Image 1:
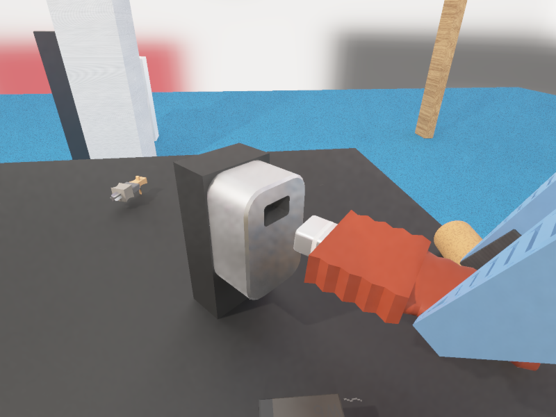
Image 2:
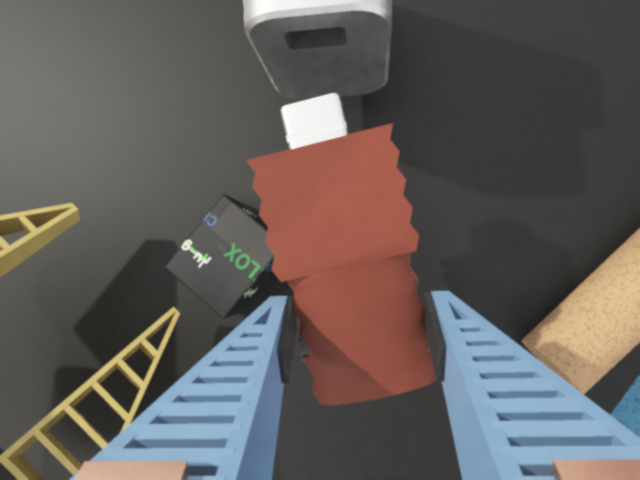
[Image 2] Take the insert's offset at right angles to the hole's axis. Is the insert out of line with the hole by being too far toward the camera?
No

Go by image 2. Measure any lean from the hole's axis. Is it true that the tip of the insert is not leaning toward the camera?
No

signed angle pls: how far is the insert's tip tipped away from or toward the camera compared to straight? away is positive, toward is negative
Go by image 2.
-3.0°

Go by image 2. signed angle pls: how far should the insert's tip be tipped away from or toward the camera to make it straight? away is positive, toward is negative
+3.0°

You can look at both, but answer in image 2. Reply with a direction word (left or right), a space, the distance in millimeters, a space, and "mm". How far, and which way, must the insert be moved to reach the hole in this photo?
right 2.3 mm

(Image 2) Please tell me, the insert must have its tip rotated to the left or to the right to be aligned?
To the right.

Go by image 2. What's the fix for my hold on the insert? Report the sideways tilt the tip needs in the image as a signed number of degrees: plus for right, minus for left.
11.1°

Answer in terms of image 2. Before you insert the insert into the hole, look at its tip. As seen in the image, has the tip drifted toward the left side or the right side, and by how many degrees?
The left side, 11.1 degrees
